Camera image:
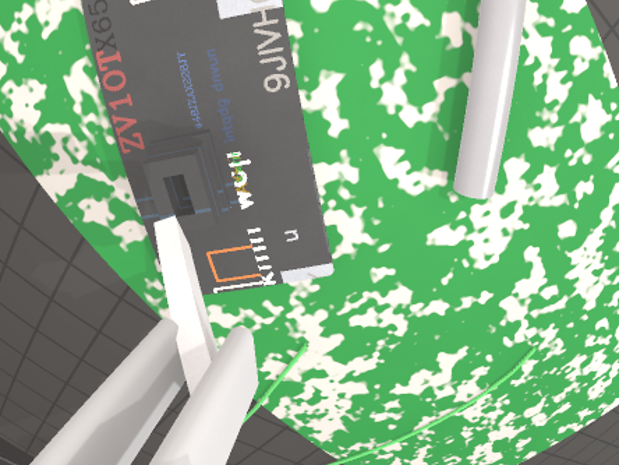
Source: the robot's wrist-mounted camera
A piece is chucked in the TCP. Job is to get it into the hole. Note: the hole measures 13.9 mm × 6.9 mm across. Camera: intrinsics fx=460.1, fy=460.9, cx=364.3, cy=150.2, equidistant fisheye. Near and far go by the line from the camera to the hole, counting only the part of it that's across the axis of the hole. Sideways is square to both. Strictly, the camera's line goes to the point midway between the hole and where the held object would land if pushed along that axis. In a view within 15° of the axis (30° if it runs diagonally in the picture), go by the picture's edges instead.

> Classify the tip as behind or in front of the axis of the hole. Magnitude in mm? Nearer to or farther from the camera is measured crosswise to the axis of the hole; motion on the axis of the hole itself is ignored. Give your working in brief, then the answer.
Tip at (172, 234), hole at (179, 196)
Gap along the axis ≈ 14.9 mm
Pushed straight in, it lands at (183, 211)
Its miss has a component of 11.3 px away from the viewer
Scale that way ≈ 2.71 px/mm
Offset = 11.3 / 2.71 = 4.2 mm
Final answer: Behind, 4.2 mm
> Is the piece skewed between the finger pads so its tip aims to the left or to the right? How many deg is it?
Left, 27 degrees
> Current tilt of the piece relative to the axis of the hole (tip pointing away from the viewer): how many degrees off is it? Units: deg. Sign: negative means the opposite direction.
-4
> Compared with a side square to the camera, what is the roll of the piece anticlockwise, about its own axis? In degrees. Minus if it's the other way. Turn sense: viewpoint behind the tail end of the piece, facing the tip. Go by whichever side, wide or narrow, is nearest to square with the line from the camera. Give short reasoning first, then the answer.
Across its tip, its midline runs from (161, 238) to (182, 231)
Square to the camera, that would run from (161, 236) to (183, 232)
So it's rolled about 12° anticlockwise
Final answer: +12
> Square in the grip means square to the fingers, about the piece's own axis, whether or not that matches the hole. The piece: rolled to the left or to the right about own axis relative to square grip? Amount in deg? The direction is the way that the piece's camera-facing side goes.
Left, 2 degrees
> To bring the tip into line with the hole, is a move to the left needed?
Yes
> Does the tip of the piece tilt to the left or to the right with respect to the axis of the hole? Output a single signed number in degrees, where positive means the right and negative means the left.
-25
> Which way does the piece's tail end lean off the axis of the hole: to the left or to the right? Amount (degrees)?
Right, 25 degrees
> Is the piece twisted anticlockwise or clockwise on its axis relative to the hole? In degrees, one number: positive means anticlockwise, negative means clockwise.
0
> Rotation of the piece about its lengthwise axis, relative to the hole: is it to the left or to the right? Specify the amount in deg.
0 degrees
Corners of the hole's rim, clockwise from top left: (162, 177), (183, 174), (195, 213), (175, 217)
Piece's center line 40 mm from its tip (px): (200, 352)
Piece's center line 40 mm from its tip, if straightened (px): (132, 325)
